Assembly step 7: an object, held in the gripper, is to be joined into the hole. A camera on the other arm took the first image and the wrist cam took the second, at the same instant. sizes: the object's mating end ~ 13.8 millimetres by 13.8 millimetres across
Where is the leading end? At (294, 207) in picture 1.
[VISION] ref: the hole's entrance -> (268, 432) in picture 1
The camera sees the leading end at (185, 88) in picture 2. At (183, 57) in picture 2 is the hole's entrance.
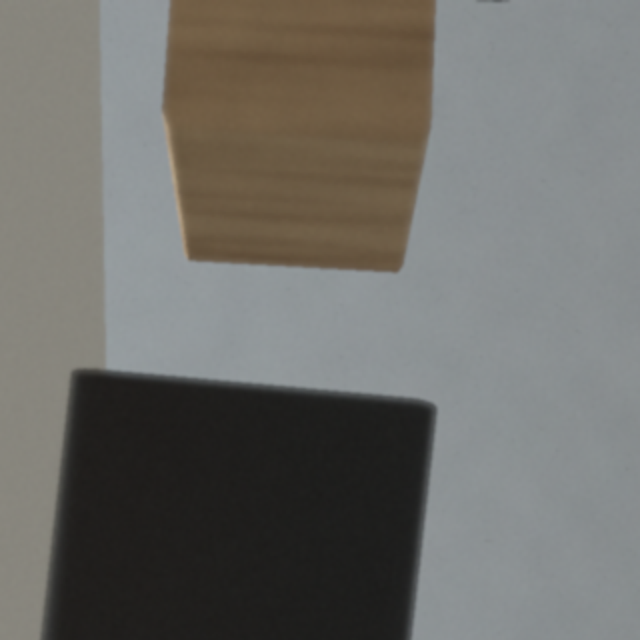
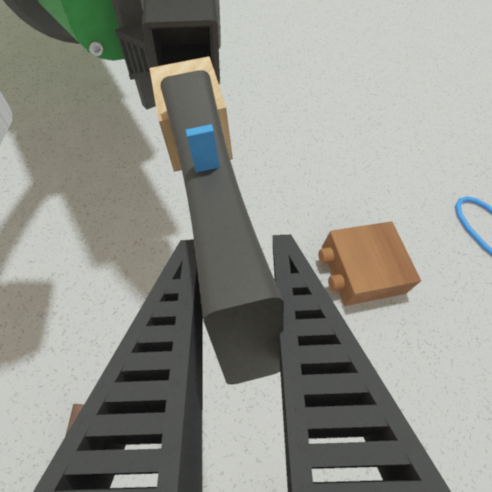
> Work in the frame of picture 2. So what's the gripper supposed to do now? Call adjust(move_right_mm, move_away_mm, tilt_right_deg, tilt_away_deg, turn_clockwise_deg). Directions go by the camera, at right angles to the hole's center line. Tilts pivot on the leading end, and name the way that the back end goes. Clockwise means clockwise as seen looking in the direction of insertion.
adjust(-0.1, 0.0, -7, 5, 5)
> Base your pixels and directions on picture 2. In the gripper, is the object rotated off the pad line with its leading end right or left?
left
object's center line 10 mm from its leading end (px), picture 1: (303, 47)
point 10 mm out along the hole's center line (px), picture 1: (288, 257)
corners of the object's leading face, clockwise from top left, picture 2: (151, 67), (207, 57), (215, 106), (165, 116)
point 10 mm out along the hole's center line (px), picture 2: (184, 80)
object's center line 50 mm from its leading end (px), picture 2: (225, 249)
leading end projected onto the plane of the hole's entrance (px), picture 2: (184, 57)
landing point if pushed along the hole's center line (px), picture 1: (268, 432)
